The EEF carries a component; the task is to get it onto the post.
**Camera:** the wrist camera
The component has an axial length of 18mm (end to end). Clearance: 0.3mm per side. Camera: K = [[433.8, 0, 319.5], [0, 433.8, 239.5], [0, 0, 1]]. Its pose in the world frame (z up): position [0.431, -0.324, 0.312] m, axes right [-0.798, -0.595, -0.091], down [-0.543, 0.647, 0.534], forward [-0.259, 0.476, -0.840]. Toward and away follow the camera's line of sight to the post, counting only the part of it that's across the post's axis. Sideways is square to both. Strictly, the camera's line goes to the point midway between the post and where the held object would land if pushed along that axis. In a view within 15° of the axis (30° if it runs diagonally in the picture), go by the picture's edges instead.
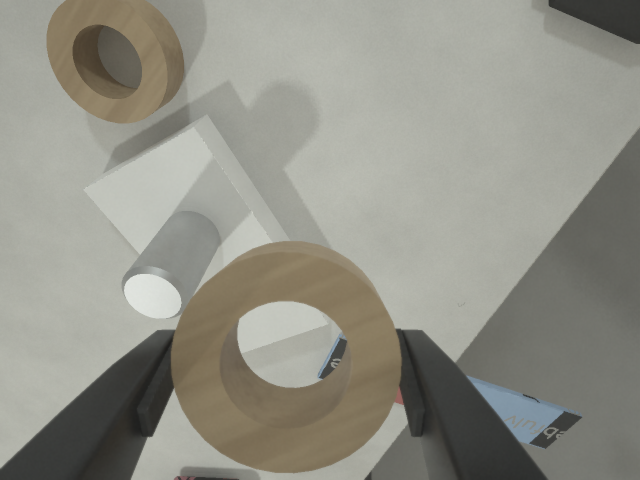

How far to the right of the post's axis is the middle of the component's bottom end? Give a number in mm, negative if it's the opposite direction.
40.8
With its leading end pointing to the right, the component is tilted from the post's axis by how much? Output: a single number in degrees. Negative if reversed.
7
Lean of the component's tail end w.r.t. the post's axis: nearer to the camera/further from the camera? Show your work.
If it were straight, the component would be seen about 46° from end-on
It's seen about 20° from end-on
Its tail end leans 46 - 20 = 26° nearer to the camera, so its leading end points further from the camera
=> Nearer
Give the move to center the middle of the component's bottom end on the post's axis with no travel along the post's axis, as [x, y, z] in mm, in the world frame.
[30.0, 60.0, 0.0]
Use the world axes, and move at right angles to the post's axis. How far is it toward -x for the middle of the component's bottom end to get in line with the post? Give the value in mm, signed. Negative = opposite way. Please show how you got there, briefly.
Move to the right ≈ -40.8 mm, along [-0.98, -0.19, 0.00]
Move further from the camera ≈ 53.3 mm, along [-0.19, 0.98, 0.00]
x: -40.8 × -0.98 + 53.3 × -0.19 = 29.9 mm
=> -29.9
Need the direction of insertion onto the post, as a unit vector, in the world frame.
[0.00, 0.00, -1.00]
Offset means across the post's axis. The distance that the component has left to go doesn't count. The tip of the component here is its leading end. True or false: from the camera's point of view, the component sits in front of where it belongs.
True
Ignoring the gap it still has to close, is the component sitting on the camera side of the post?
Yes
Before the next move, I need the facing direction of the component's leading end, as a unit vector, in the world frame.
[-0.20, 0.39, -0.90]
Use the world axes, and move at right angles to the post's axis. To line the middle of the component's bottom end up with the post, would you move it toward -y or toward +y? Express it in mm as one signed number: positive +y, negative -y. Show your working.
Move to the right ≈ -40.8 mm, along [-0.98, -0.19, 0.00]
Move further from the camera ≈ 53.3 mm, along [-0.19, 0.98, 0.00]
y: -40.8 × -0.19 + 53.3 × 0.98 = 60.0 mm
=> 60.0
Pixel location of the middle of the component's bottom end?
(292, 335)
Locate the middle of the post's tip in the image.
(152, 297)
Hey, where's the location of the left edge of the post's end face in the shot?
(124, 285)
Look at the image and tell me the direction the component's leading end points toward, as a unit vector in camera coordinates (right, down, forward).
[0.01, -0.12, 0.99]
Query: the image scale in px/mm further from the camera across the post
1.9
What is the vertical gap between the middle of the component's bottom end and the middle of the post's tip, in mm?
44.8 mm
